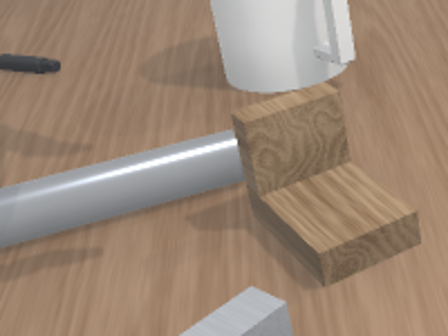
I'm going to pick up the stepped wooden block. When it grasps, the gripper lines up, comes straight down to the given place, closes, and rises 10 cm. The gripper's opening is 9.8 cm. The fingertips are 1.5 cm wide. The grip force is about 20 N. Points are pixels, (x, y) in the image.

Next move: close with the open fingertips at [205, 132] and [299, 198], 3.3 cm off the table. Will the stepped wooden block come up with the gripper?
Yes.
